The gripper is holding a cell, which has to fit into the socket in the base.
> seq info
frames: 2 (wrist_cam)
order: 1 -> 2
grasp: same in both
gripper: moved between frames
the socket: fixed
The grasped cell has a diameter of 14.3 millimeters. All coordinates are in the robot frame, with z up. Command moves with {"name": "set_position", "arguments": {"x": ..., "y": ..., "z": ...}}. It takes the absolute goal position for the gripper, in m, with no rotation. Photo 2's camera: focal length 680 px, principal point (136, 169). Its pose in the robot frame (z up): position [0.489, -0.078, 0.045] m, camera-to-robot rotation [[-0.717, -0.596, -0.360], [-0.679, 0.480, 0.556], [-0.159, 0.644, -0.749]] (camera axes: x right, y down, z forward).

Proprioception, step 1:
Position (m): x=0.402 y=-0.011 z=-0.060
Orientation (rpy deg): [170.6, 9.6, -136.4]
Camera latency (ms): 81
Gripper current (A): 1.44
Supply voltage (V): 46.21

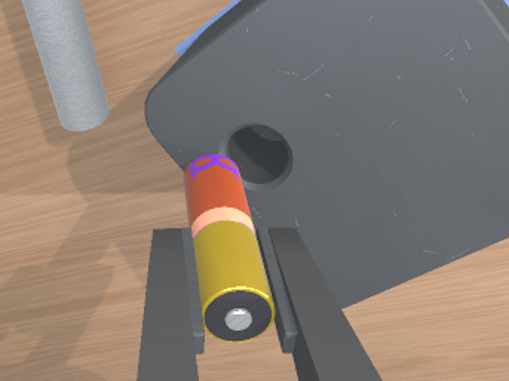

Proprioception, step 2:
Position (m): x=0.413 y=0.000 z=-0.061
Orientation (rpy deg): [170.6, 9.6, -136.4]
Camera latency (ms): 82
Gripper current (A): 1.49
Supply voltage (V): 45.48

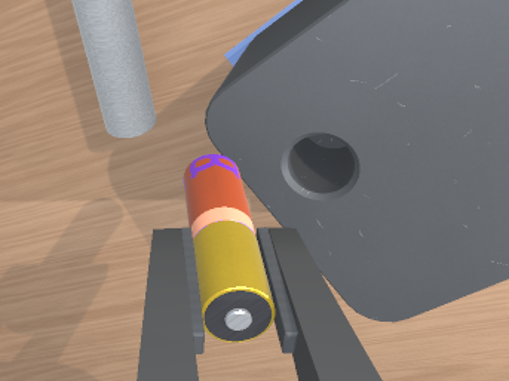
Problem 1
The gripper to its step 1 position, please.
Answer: {"name": "set_position", "arguments": {"x": 0.402, "y": -0.011, "z": -0.060}}
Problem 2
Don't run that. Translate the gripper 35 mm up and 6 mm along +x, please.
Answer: {"name": "set_position", "arguments": {"x": 0.419, "y": 0.000, "z": -0.026}}
